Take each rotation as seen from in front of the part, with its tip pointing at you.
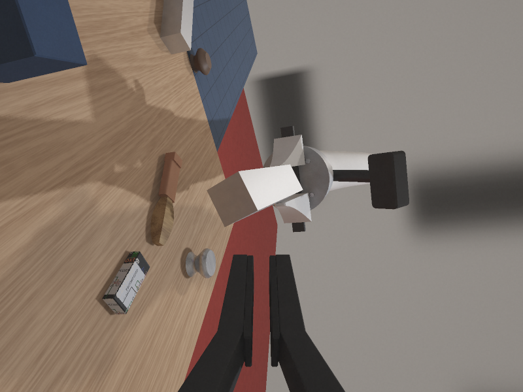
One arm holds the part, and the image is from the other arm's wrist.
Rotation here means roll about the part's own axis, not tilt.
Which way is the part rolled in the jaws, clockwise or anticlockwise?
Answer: Anticlockwise
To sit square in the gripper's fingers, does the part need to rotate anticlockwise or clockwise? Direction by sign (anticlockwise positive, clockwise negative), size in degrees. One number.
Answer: -21.1
